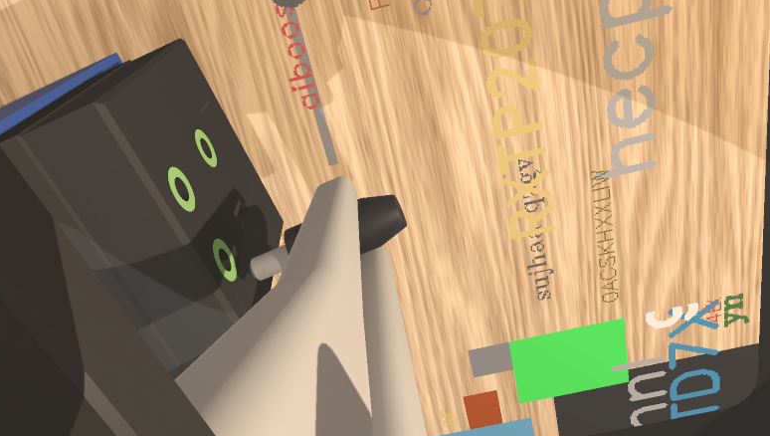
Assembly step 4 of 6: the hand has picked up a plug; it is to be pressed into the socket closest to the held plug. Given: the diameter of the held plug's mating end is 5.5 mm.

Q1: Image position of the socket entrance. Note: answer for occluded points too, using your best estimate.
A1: [224, 259]

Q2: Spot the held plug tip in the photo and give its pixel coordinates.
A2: [253, 270]

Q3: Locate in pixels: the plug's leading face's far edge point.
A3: [256, 269]

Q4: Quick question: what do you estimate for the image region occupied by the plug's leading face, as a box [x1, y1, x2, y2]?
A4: [249, 262, 257, 278]

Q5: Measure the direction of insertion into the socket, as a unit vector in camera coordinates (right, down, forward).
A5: [-0.92, 0.37, 0.15]

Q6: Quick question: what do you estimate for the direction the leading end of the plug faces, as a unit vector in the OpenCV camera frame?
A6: [-0.91, 0.38, 0.18]

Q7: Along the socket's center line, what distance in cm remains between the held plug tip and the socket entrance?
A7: 0.46 cm

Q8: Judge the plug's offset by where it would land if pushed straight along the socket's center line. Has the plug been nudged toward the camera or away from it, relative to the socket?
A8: Away from it

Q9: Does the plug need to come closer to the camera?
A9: Yes.
